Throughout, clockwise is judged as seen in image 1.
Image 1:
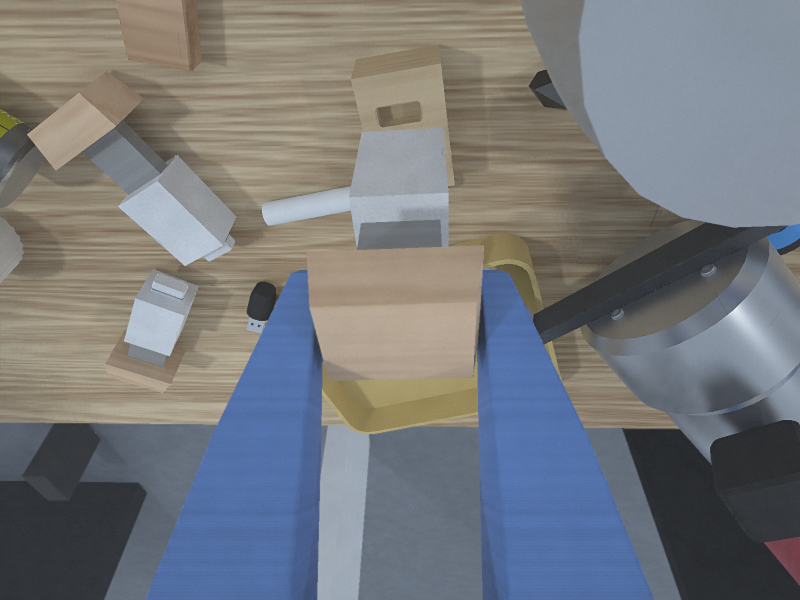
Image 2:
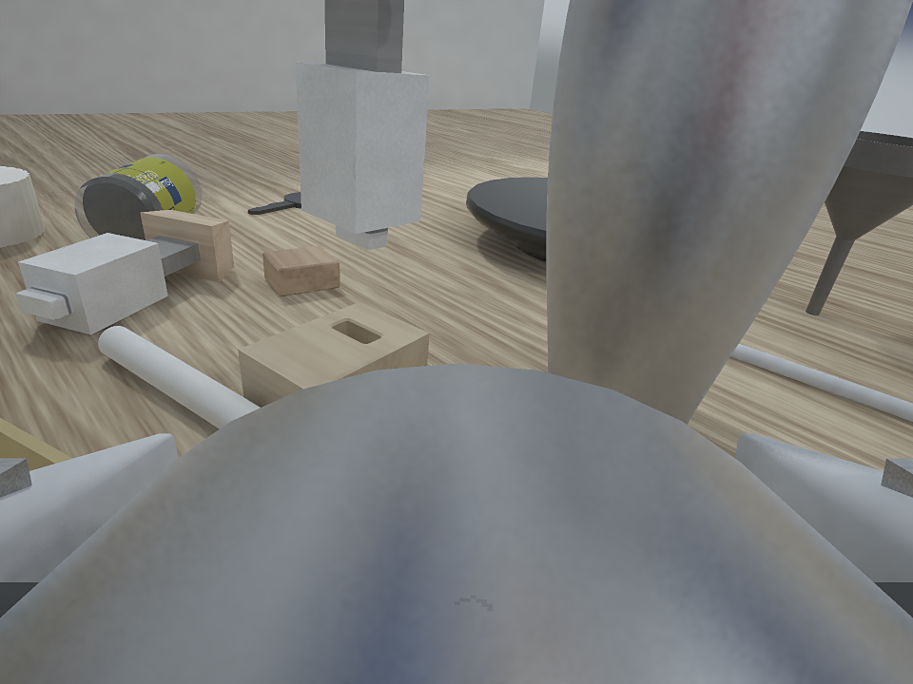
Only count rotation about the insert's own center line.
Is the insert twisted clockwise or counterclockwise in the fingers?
counterclockwise

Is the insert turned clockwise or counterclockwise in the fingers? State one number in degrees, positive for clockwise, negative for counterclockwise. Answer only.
-4
